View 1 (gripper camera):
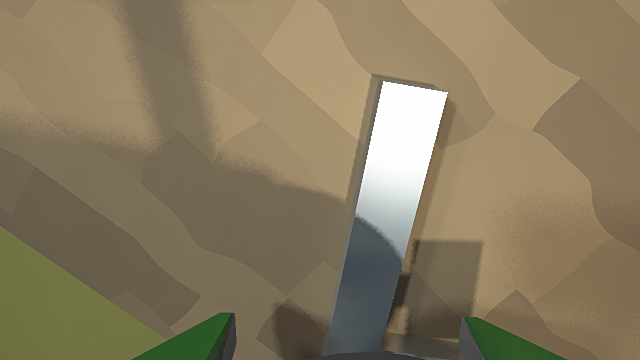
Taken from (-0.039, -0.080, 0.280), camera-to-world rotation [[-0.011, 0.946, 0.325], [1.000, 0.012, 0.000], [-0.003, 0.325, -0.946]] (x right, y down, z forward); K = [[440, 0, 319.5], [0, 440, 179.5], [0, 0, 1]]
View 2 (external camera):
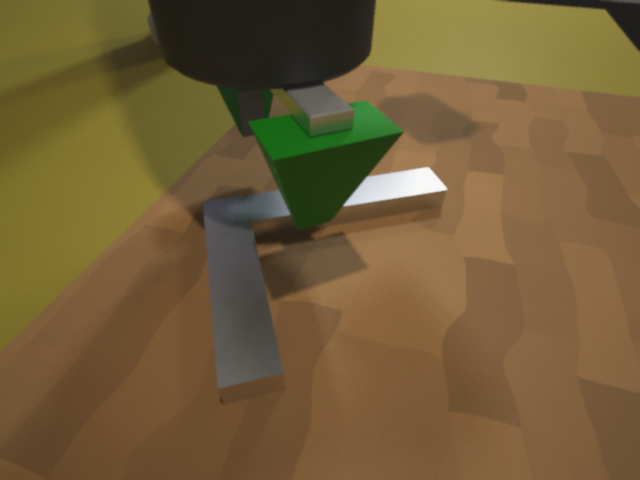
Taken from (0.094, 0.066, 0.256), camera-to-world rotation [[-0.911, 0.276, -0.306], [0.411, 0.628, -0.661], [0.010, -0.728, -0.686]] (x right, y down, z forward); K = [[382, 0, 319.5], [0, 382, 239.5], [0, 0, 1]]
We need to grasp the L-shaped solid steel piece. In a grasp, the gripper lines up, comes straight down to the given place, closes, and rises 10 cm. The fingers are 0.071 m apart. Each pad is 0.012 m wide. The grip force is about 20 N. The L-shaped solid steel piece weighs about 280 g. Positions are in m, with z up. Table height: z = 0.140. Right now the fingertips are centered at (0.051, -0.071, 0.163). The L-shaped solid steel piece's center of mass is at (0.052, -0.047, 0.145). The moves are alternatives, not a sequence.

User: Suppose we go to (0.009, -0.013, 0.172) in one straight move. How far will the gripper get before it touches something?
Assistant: All the way

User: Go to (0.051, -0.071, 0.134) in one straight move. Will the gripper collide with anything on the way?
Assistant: Yes

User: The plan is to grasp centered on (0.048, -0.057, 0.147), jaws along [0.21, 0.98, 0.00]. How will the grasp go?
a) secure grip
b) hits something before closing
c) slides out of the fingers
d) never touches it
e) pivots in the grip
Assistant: a
